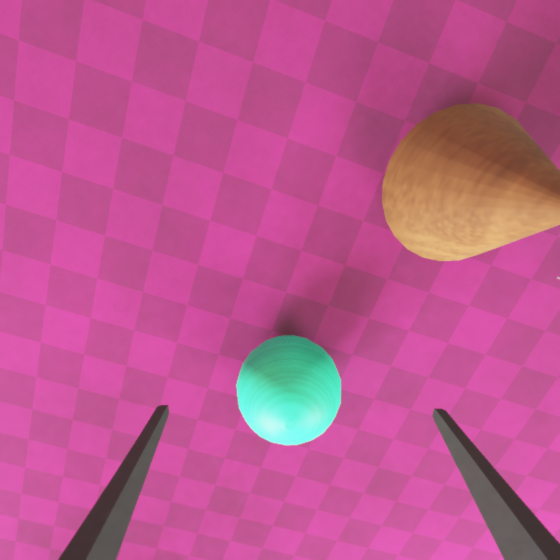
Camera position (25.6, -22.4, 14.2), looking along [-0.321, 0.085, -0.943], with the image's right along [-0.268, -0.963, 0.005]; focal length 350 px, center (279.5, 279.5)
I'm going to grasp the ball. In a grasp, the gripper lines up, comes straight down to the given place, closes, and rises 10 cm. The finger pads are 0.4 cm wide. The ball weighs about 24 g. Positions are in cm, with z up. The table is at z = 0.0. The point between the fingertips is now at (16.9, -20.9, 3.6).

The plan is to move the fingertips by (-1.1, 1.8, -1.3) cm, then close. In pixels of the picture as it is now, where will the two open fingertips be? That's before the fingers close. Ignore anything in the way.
(147, 417) and (381, 420)

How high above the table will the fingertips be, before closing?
2.4 cm

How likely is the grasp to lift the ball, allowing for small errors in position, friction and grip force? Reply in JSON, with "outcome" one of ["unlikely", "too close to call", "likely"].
{"outcome": "unlikely"}

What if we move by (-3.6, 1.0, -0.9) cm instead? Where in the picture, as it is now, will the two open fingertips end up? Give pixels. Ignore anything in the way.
(183, 466) and (411, 468)

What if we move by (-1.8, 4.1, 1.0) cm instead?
(75, 491) and (339, 494)

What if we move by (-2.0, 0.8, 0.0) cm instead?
(169, 454) and (419, 457)
